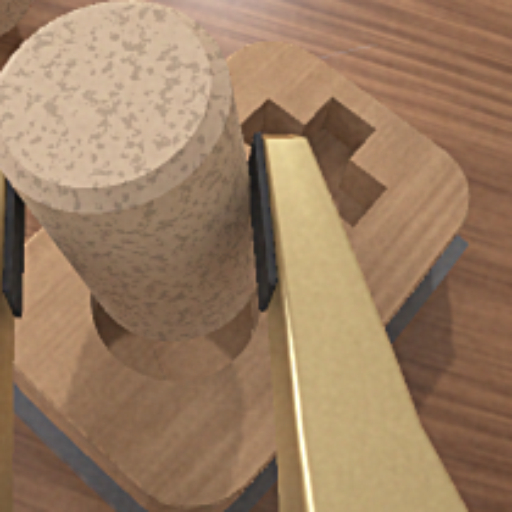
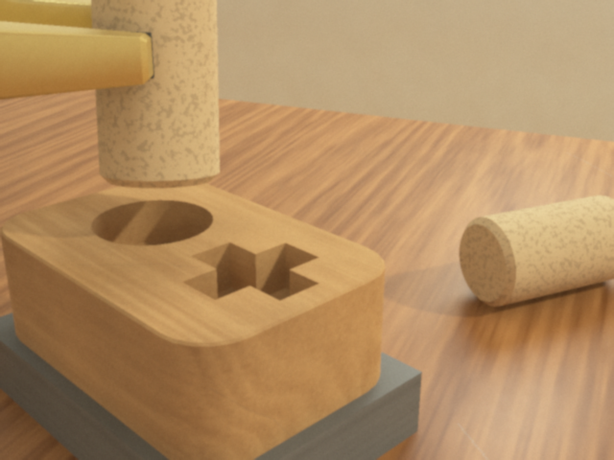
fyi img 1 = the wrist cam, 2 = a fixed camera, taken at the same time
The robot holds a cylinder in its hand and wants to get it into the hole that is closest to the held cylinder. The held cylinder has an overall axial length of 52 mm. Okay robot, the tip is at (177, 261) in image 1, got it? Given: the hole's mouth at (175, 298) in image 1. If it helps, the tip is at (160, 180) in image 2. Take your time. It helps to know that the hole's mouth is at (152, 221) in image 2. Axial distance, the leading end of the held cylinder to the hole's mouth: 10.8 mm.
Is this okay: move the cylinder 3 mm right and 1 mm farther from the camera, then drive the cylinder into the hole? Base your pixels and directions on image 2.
Not yet. That move goes the wrong way. Swing the cylinder's upper end 2° left and 11° closer to the camera, pivoting on its tip. Shift the cylinder 3 mm left and 1 mm farther from the camera. Then guide it straight in.
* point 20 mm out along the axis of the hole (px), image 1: (179, 254)
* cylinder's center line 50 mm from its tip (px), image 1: (105, 98)
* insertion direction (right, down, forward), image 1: [0.02, 0.49, 0.87]
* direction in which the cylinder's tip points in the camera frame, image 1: [0.21, 0.48, 0.85]
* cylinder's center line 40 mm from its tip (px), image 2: (154, 11)
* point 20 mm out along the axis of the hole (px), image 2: (147, 144)
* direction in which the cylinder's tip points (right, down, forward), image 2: [0.00, 0.98, 0.21]
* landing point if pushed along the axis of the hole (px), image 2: (163, 221)
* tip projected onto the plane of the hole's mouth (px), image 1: (175, 284)

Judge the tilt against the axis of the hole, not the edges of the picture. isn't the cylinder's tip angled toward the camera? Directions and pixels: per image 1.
no

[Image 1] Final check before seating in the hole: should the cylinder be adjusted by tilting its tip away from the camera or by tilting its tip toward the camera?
It should be adjusted by tilting its tip 2° toward the camera.
